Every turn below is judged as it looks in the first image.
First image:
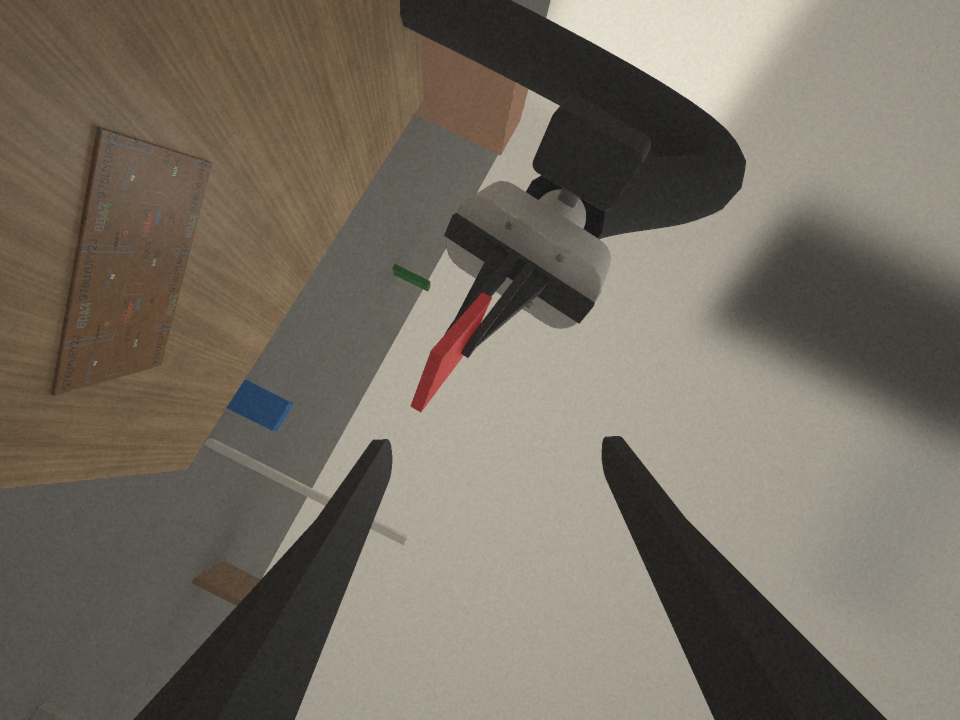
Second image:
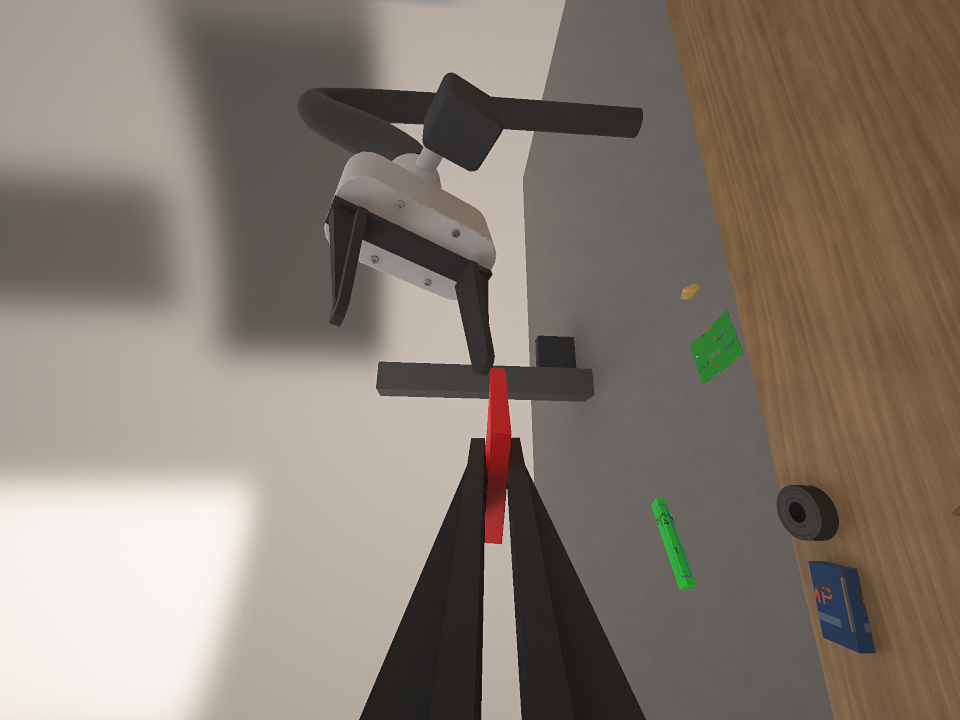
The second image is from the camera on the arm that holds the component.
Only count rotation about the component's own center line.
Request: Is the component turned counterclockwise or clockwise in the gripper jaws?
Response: counterclockwise
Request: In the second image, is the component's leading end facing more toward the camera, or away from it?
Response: away
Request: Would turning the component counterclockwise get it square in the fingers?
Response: no
